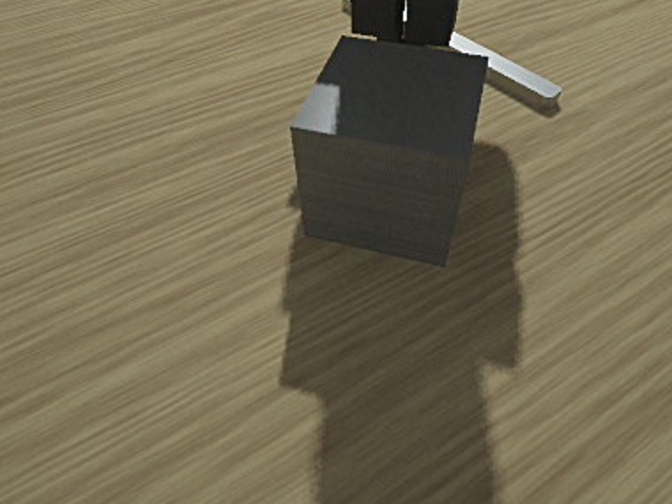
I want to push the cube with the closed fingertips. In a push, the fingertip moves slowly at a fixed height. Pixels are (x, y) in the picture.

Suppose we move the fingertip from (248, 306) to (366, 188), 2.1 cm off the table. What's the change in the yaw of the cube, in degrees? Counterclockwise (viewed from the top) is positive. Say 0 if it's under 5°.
0
